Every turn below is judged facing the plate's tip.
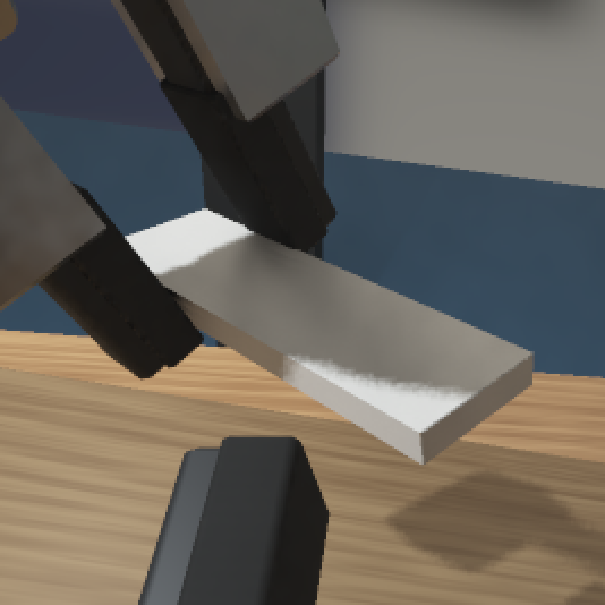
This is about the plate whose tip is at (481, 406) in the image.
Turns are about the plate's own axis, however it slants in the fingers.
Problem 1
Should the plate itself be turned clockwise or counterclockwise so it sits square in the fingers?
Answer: Counterclockwise

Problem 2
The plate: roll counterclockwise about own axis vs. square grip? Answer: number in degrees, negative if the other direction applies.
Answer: -17
